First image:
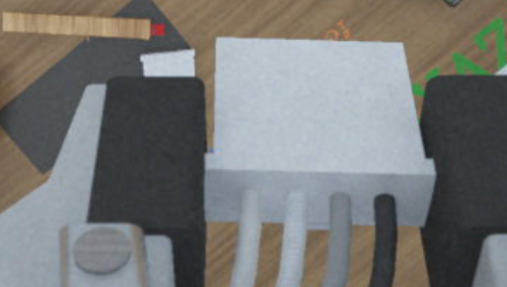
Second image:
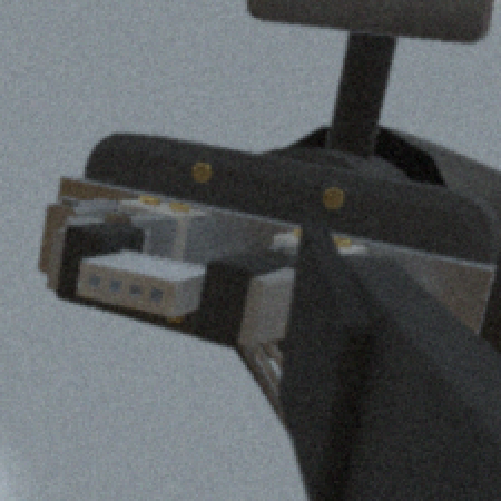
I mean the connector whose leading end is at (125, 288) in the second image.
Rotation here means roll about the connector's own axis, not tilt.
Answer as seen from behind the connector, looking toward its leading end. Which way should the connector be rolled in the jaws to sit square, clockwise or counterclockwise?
counterclockwise
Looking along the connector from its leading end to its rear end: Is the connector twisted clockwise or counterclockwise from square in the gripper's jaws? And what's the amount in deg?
counterclockwise, 2 degrees
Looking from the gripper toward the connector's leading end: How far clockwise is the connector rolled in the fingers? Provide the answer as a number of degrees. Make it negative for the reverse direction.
2
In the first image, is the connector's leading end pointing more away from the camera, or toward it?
away
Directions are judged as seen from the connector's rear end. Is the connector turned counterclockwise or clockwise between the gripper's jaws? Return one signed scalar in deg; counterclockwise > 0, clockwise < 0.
-2
